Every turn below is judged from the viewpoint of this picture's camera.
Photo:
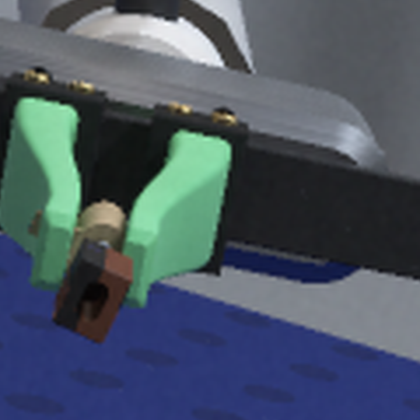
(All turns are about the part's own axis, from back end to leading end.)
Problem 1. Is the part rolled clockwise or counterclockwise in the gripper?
clockwise
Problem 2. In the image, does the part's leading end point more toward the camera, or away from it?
toward
